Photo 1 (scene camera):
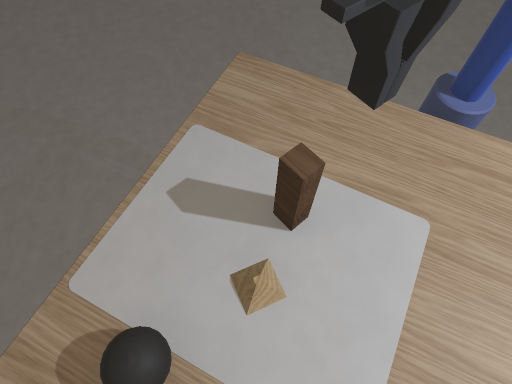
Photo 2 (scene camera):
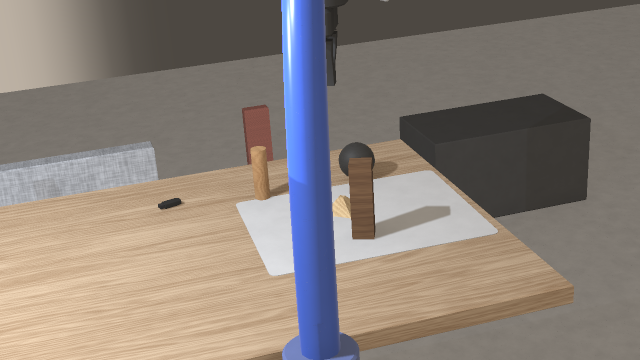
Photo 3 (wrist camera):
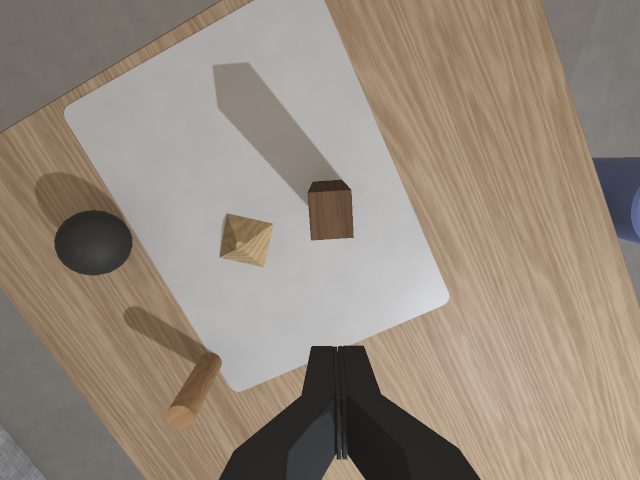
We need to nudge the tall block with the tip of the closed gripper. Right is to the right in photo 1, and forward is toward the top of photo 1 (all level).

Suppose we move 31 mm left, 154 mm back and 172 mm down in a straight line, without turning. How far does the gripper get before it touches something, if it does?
All the way
